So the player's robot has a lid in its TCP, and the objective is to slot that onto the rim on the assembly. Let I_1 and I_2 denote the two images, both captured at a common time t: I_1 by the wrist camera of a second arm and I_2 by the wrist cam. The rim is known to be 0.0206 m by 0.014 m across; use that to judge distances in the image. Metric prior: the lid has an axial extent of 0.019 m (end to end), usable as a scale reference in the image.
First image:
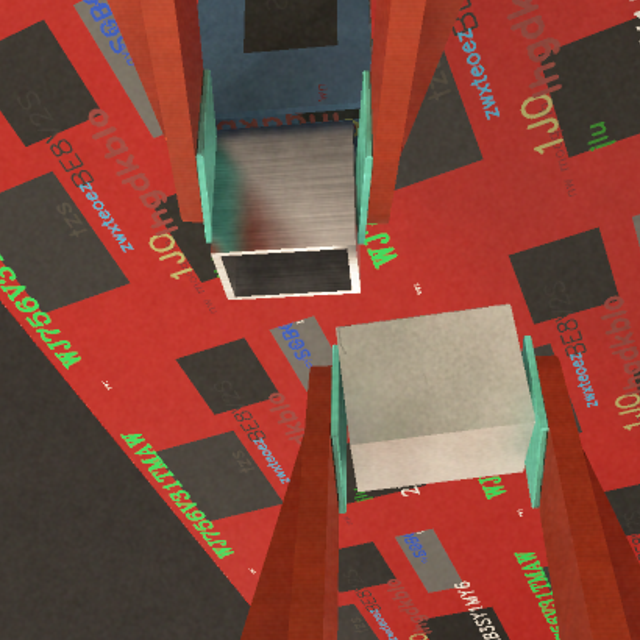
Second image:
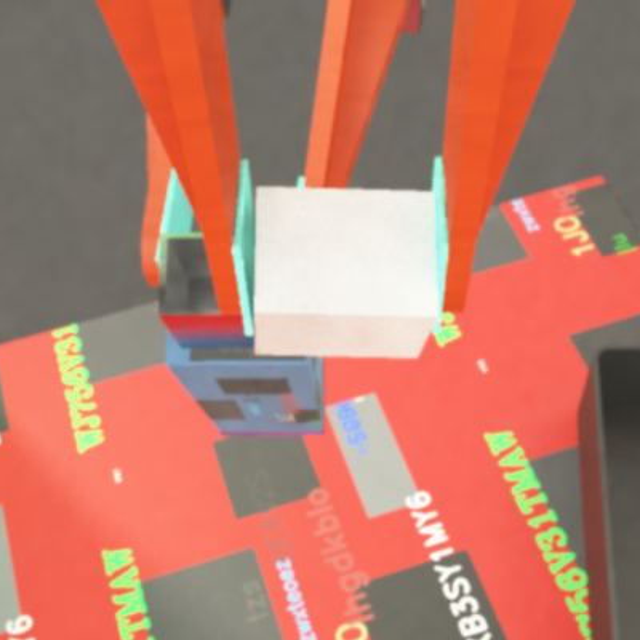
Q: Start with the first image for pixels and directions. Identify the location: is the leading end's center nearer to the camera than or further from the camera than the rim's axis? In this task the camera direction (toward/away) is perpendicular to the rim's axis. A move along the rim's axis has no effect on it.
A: Further
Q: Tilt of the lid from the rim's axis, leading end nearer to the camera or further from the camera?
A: Further
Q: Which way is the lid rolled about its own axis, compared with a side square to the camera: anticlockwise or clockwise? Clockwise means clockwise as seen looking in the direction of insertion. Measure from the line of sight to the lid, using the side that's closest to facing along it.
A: Clockwise
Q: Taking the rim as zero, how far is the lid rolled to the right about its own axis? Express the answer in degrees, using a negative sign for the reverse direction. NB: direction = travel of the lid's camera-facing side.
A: 0
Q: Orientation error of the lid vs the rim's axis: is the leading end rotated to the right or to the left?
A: Left
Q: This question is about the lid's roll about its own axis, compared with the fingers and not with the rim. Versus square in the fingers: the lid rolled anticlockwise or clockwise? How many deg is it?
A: 0°
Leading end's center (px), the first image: (422, 345)
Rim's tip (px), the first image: (288, 273)
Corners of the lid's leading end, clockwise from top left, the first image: (335, 326), (510, 302), (500, 362), (344, 382)
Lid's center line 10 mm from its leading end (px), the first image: (432, 405)
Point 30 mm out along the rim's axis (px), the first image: (287, 466)
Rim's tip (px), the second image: (221, 273)
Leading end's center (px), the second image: (336, 300)
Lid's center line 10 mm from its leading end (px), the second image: (341, 275)
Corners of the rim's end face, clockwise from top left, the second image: (160, 233), (284, 231), (283, 314), (158, 315)
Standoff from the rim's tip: 9.1 mm
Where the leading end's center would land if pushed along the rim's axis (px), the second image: (337, 317)
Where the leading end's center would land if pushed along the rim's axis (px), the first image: (419, 291)
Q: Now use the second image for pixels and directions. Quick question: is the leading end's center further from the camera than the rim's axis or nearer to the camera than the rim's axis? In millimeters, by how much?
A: 12.3 mm nearer
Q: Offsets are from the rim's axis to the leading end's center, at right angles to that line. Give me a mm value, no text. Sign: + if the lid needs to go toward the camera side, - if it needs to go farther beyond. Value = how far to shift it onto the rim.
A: -12.3
